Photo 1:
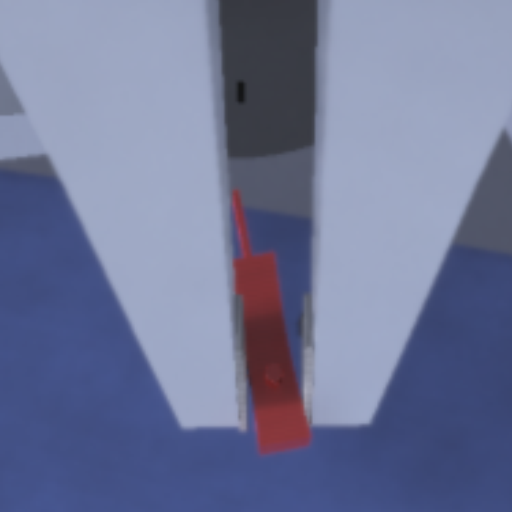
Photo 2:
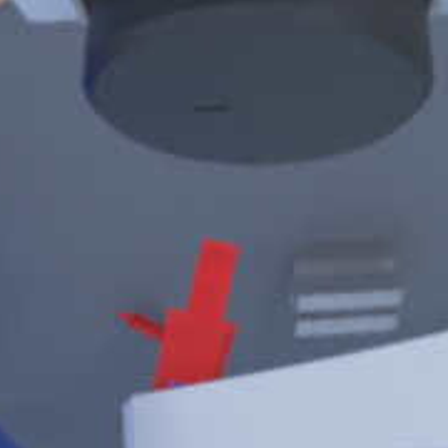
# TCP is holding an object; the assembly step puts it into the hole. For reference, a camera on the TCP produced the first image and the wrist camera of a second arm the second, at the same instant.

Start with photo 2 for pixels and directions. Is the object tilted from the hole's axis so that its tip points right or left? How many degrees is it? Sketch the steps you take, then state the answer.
Tip at [221, 243]
10 mm back along its center line: [199, 331]
If it were straight, that would be at [221, 332]
The difference has a component of 21.2 px left
At about 9.43 px/mm, that's 21.2 / 9.43 = 2.2 mm
Its back end leans asin(2.2 / 10) = 13° that way, so its tip points right
Final answer: Right, 13 degrees

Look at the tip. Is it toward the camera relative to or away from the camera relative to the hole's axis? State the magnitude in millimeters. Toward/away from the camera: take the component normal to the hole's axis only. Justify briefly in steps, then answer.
Photo 2: tip at [221, 243], hole at [209, 109]
Photo 1: tip at [235, 195], hole at [240, 92]
Let g be the gap along the axis, d the offset away from photo 2's camera, and s the offset to the right in photo 2
s ≈ 1.5 mm
In photo 2 it looks 14.6 mm out along the axis: 0.91 g + 0.42 d = 14.6
In photo 1 it looks -0.6 mm across the axis (right is positive): 0.99 d + 0.14 s = -0.6
Solving: g = 16.4 mm, d = -0.8 mm
Final answer: Toward, 0.8 mm

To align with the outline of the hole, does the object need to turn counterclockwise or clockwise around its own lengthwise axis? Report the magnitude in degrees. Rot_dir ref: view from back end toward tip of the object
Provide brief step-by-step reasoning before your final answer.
Across its tip, its midline runs from [204, 239] to [238, 246]
Matched to the hole, that would run from [204, 239] to [238, 246]
So it's rolled about 0°
Final answer: 0 degrees

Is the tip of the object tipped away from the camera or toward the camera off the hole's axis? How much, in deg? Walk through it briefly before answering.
If it were straight, the object would be seen about 72° from end-on
It's seen about 85° from end-on
Its back end leans 85 - 72 = 13° away from the camera, so its tip points toward the camera
Final answer: Toward, 13 degrees

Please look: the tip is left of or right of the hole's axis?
Right

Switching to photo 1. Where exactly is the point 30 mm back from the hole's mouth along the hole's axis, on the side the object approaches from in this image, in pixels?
[240, 307]

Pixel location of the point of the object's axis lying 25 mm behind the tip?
[278, 415]

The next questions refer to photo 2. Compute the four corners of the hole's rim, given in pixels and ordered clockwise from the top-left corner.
[191, 108], [226, 106], [227, 109], [192, 111]

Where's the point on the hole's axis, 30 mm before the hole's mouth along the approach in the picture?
[206, 365]

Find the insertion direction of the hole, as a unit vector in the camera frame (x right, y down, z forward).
[0.00, -0.84, 0.54]

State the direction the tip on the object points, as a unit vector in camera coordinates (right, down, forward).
[0.23, -0.92, 0.33]

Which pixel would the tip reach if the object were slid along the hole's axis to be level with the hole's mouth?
[222, 106]

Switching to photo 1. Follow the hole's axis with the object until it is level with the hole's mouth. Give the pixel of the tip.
[236, 83]

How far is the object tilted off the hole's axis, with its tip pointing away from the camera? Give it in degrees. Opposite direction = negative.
-15

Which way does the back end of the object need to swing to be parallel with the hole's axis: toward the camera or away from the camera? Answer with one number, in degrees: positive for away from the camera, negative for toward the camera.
-15

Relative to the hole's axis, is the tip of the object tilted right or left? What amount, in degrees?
Left, 11 degrees

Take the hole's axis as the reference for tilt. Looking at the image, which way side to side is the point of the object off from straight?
Left
